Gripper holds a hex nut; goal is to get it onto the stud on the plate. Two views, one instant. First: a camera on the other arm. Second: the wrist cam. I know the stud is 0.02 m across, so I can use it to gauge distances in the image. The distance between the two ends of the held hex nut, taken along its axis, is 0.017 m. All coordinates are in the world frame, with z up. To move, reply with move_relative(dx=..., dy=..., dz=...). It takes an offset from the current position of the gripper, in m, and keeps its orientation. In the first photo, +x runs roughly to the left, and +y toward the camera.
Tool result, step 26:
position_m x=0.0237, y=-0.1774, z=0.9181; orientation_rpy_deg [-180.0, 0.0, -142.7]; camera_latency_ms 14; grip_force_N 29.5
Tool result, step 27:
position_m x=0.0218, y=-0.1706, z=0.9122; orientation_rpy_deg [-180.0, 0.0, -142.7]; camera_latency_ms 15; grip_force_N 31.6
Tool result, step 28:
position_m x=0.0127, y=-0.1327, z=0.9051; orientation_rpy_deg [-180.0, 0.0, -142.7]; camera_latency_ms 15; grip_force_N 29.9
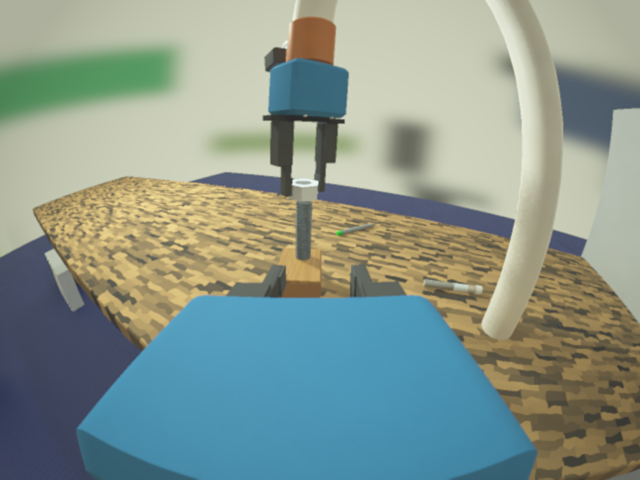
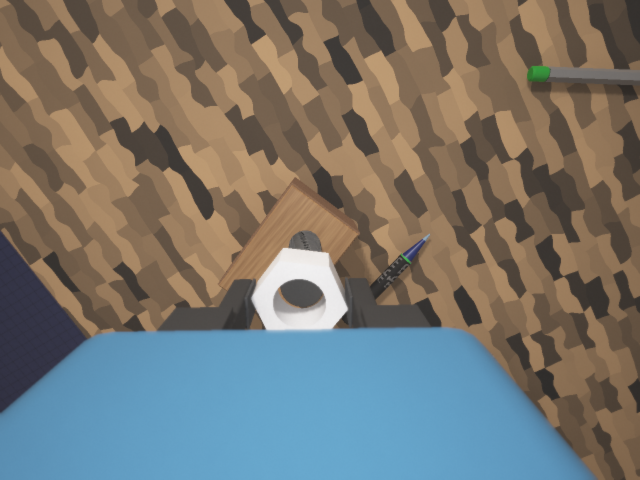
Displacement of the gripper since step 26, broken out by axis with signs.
x=-0.0110, y=0.0447, z=-0.0130

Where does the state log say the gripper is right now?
x=0.0127, y=-0.1327, z=0.9051

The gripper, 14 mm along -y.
move_relative(dx=0.0000, dy=-0.0140, dz=0.0000)
